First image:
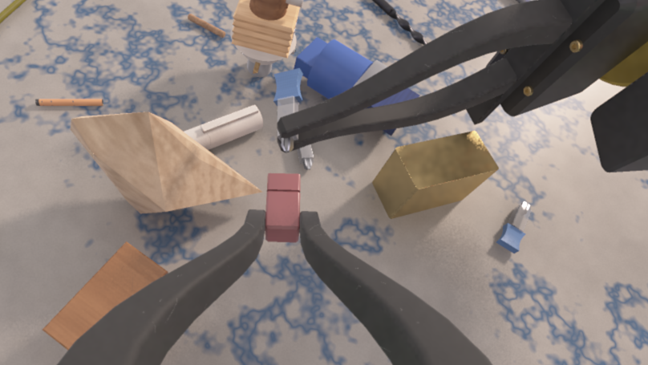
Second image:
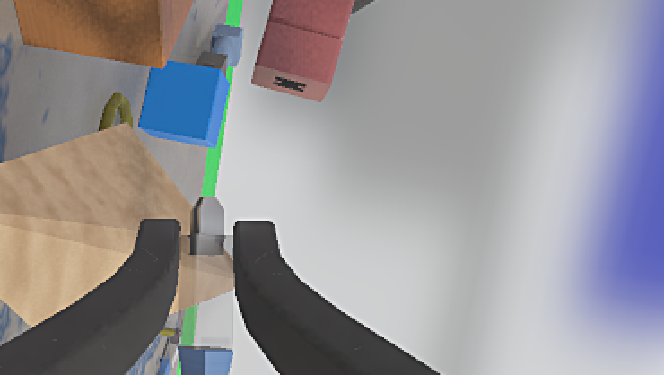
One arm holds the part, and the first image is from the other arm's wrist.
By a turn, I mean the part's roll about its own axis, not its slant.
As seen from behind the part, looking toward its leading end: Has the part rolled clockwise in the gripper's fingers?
yes

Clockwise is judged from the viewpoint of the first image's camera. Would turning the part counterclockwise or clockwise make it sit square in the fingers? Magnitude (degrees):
clockwise, 22 deg
